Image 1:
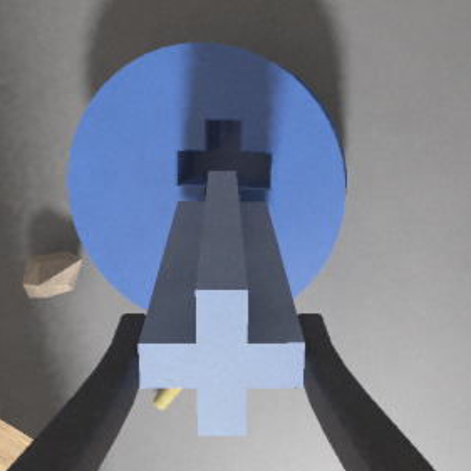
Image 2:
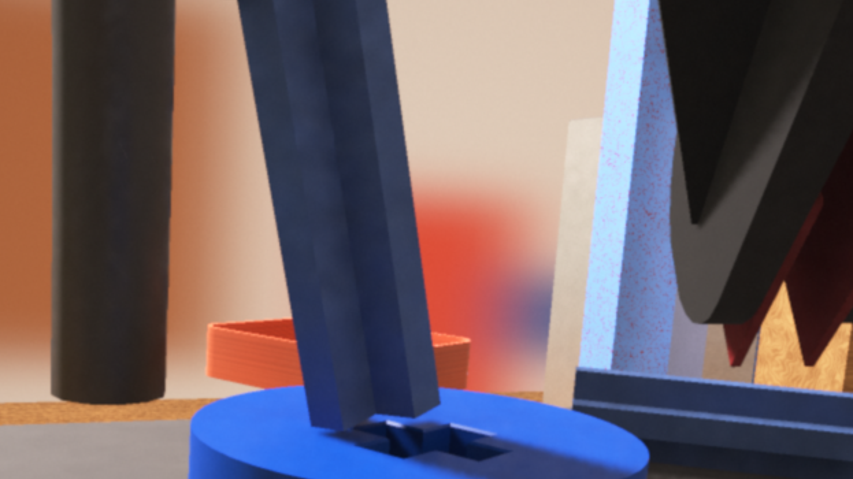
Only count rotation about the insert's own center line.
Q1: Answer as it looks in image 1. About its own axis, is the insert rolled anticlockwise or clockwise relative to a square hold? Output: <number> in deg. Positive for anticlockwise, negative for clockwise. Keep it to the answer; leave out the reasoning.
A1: 0
